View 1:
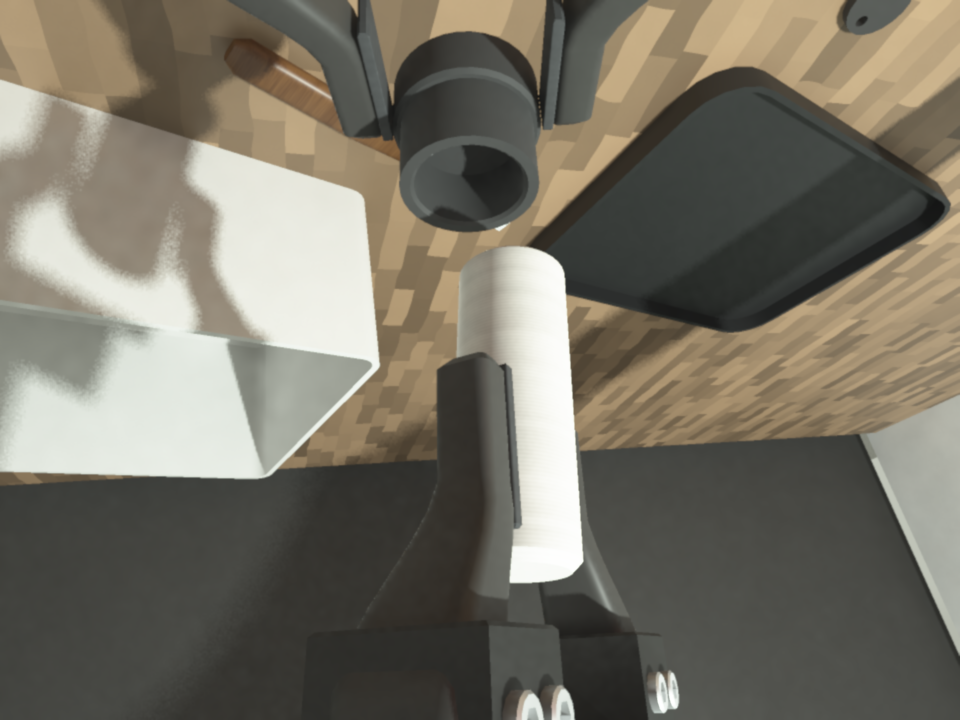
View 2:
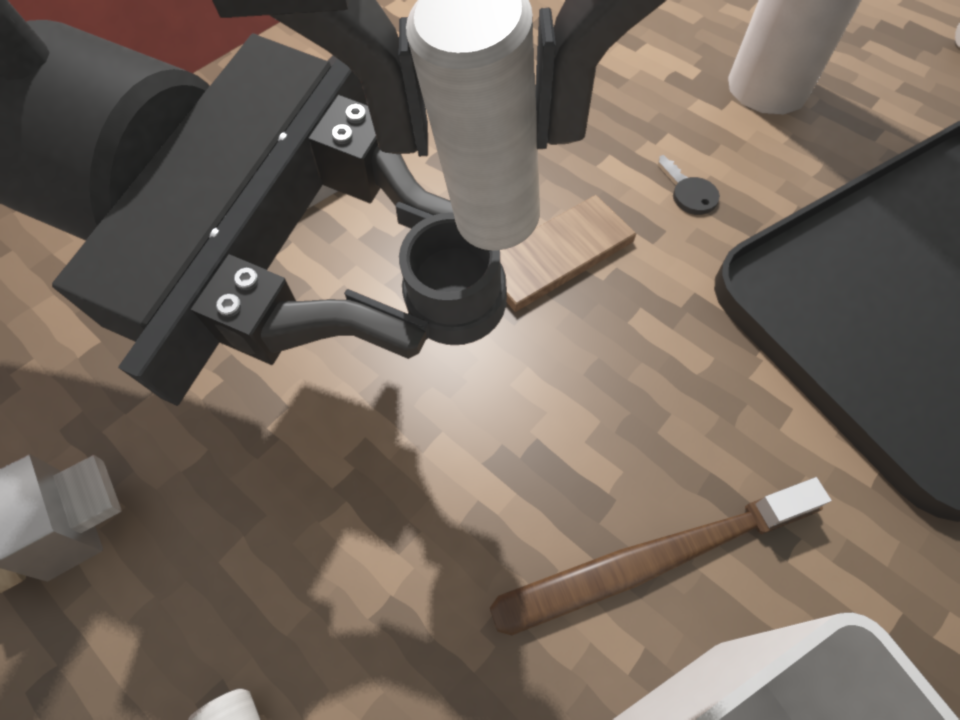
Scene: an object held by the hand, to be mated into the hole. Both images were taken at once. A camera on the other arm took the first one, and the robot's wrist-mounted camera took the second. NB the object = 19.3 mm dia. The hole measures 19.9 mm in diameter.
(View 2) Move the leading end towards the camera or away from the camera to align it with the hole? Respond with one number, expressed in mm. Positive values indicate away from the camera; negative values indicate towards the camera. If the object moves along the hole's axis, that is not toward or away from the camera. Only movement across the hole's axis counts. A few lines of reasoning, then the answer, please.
View 2: leading end at (498, 217), hole at (449, 254)
View 1: leading end at (511, 273), hole at (469, 188)
Let g be the gap along the axis, d the offset away from view 2's camera, and s the offset to the right in view 2
s ≈ 12.3 mm
In view 2 it looks 6.7 mm out along the axis: 0.54 g + 0.84 d - 0.06 s = 6.7
In view 1 it looks 15.4 mm out along the axis: 0.75 g - 0.32 d + 0.58 s = 15.4
Solving: g = 11.6 mm, d = 1.4 mm
So: -1.4
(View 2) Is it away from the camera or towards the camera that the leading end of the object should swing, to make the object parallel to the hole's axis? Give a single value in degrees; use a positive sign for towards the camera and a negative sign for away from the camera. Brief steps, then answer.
If it were straight, the object would be seen about 36° from end-on
It's seen about 35° from end-on
Its rear end leans 36 - 35 = 1° towards the camera, so its leading end points away from the camera
So: 1
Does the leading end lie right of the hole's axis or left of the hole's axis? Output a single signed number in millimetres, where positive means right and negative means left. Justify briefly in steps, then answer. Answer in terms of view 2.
Leading end at (498, 217), hole at (449, 254)
Gap along the axis ≈ 11.7 mm
Pushed straight in, it lands at (498, 245)
Its miss has a component of 50.0 px right
Scale that way ≈ 4.07 px/mm
Offset = 50.0 / 4.07 = 12.3 mm
So: 12.3
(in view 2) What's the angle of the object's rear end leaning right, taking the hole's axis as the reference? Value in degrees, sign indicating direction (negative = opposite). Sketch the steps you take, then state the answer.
Leading end at (498, 217)
50 mm back along its center line: (470, 31)
If it were straight, that would be at (493, 24)
The difference has a component of 24.0 px left
At about 6.47 px/mm, that's 24.0 / 6.47 = 3.7 mm
Its rear end leans asin(3.7 / 50) = 4° that way, so its leading end points right
So: -4
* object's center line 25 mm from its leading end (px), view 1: (513, 394)
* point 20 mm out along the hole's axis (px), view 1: (473, 283)
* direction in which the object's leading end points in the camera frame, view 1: [0.01, -0.87, 0.49]
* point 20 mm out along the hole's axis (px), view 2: (441, 204)
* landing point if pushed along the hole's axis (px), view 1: (507, 223)
